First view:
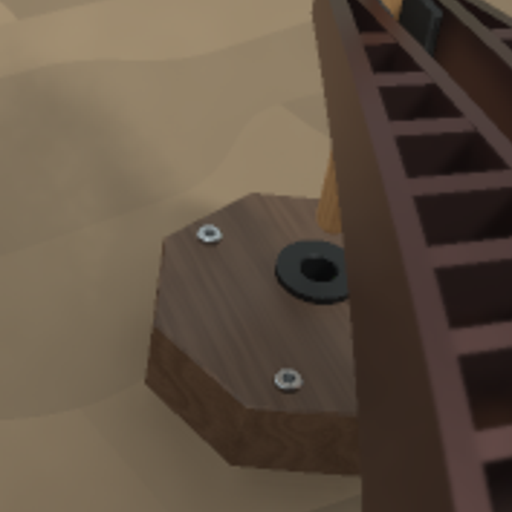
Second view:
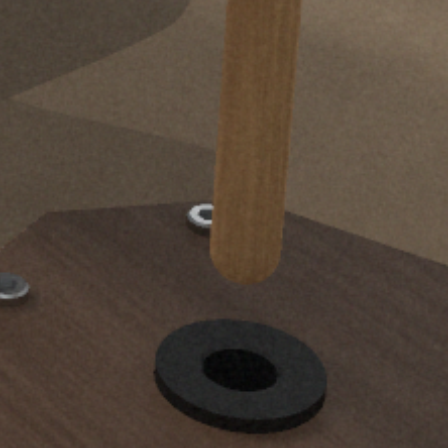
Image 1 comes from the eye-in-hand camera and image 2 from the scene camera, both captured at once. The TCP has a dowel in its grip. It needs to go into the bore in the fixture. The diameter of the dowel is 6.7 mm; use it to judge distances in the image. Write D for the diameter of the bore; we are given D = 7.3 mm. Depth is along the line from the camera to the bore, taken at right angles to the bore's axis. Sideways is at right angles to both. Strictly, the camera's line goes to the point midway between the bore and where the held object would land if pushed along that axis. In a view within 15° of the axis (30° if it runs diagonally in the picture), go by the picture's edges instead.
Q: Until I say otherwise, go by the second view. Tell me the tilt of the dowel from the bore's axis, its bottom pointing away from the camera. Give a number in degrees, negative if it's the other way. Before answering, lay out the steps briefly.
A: Bottom at (242, 278)
20 mm back along its center line: (256, 96)
If it were straight, that would be at (259, 95)
The difference has a component of 0.7 px toward the camera
At about 4.8 px/mm, that's 0.7 / 4.8 = 0.1 mm
Its back end leans asin(0.1 / 20) = 0° that way
Answer: 0
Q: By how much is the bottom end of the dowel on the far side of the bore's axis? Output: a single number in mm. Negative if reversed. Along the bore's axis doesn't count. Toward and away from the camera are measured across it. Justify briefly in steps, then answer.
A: The second view: bottom at (242, 278), bore at (240, 367)
The first view: bottom at (330, 229), bore at (319, 268)
Let g be the gap along the axis, d the offset away from the second view's camera, and s the offset to the right in the second view
s ≈ -0.5 mm
In the second view it looks 8.4 mm out along the axis: 0.82 g + 0.57 d = 8.4
In the first view it looks 7.3 mm out along the axis: 0.76 g - 0.64 d + 0.11 s = 7.3
Solving: g = 10.0 mm, d = 0.4 mm
Answer: 0.4
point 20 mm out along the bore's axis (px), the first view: (339, 183)
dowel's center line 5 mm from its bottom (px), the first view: (336, 208)
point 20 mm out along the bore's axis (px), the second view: (256, 191)
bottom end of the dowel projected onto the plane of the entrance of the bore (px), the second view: (235, 363)
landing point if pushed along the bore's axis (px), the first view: (320, 270)
